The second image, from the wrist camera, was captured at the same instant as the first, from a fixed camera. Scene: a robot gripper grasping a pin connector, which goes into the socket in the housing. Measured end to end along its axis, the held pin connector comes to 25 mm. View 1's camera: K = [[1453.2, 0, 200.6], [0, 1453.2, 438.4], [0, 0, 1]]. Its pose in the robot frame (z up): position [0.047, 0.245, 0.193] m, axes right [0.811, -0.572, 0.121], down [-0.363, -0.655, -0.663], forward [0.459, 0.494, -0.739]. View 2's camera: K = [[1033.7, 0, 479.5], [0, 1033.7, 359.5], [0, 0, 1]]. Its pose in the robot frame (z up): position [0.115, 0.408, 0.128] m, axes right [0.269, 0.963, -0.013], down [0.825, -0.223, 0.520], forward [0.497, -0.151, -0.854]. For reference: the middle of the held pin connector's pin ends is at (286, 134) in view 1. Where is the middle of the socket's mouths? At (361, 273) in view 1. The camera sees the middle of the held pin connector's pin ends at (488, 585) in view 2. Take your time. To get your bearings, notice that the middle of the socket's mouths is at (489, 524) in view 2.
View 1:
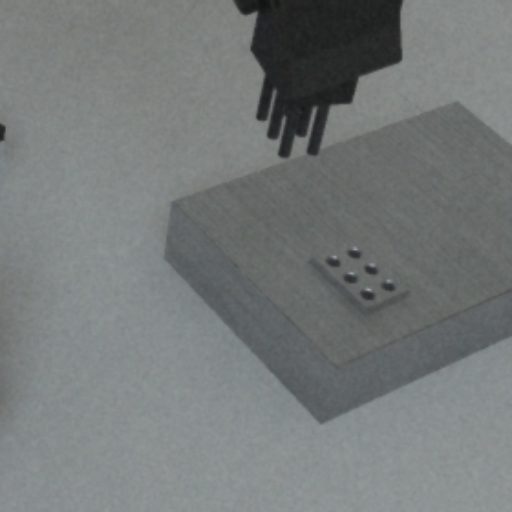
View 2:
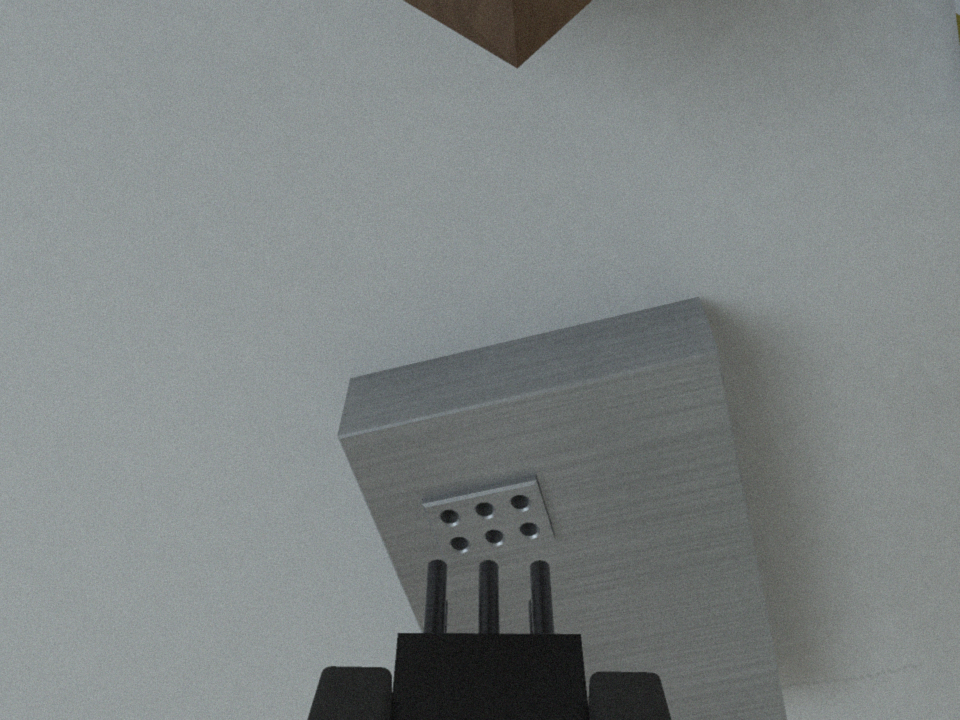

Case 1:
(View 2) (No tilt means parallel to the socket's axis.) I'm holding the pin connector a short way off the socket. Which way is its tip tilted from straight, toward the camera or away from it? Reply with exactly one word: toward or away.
toward
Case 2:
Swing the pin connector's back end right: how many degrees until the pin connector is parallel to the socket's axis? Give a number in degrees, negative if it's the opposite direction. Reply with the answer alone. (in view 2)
-1
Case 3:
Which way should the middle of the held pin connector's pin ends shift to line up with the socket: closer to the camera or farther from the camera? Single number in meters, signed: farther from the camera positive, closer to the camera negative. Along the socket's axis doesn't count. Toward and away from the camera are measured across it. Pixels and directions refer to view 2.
0.0213
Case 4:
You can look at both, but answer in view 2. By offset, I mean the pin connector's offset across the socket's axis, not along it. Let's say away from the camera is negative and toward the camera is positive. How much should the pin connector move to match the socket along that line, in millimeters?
-21.3 mm
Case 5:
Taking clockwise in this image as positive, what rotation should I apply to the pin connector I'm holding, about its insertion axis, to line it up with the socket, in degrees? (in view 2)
-16°
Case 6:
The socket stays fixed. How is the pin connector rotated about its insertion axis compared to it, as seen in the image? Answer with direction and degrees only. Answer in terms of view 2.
clockwise 16 degrees
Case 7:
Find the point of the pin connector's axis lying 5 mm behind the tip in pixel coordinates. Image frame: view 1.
(292, 109)
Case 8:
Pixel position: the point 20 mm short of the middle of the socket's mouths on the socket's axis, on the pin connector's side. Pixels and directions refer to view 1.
(384, 188)
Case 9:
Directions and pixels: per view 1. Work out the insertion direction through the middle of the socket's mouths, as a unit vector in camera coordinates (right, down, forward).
[-0.12, 0.66, 0.74]
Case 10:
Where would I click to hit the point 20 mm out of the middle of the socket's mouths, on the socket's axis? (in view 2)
(488, 630)
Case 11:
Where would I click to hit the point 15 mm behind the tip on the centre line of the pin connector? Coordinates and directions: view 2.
(488, 709)
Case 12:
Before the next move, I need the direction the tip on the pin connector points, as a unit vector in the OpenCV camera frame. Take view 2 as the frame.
[0.00, -0.55, 0.84]
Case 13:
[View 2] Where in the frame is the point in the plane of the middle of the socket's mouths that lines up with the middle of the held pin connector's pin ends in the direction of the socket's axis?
(490, 397)
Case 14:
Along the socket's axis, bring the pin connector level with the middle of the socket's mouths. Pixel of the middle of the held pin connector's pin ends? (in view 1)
(255, 289)
